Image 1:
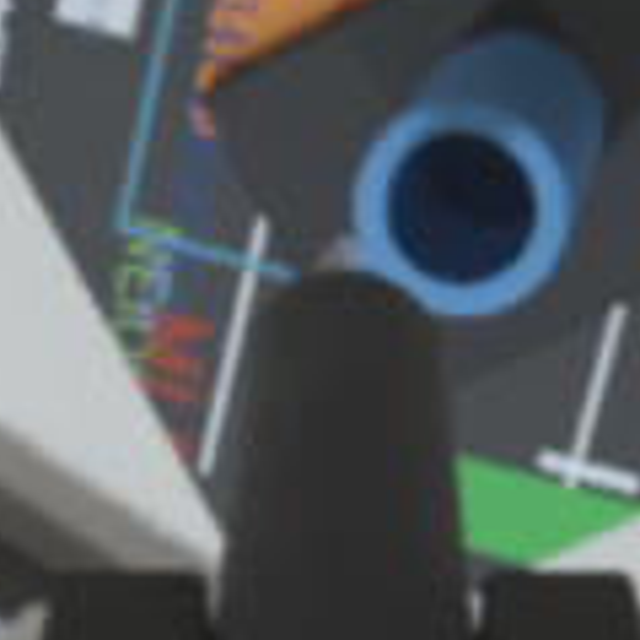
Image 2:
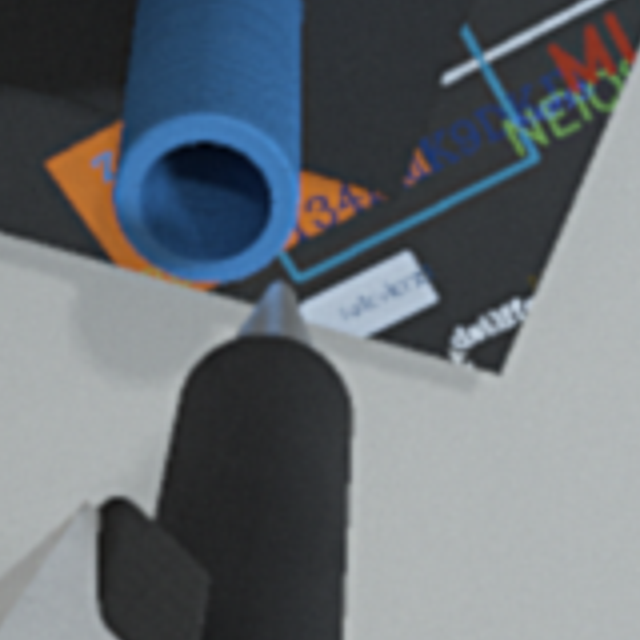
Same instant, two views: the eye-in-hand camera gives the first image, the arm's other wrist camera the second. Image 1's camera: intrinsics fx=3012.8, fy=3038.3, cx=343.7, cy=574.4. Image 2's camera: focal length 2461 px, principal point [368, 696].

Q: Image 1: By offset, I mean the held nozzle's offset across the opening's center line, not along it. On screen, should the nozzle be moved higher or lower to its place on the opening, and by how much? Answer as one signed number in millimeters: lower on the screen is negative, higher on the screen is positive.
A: +2 mm
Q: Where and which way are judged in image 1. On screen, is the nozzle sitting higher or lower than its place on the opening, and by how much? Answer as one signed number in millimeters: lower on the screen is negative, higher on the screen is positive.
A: -2 mm
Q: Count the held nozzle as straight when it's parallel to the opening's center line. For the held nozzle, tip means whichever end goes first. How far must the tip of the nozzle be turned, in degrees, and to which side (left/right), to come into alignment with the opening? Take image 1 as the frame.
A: 8 degrees, right
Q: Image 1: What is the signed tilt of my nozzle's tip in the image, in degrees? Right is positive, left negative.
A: -8°
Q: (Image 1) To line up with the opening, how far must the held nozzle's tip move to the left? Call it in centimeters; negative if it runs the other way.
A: -0.8
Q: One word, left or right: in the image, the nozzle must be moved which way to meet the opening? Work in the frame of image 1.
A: right
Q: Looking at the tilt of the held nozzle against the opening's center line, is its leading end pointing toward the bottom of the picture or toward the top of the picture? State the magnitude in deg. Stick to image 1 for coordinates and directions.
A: 5° up
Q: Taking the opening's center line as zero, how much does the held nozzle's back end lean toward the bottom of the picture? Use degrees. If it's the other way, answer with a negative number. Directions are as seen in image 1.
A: 5
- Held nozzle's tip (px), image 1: [344, 251]
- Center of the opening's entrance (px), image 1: [460, 209]
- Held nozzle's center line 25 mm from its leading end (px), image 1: [344, 354]
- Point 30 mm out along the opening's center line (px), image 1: [413, 285]
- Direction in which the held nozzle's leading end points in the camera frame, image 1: [0.00, -0.38, 0.93]
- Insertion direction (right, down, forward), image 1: [0.14, -0.29, 0.95]
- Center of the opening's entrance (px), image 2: [205, 202]
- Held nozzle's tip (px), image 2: [280, 294]
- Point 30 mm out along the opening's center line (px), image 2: [192, 377]
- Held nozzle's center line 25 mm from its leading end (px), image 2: [267, 402]
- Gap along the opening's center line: 0.9 cm
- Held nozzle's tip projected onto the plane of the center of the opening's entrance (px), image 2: [281, 246]
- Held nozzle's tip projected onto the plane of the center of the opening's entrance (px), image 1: [360, 230]
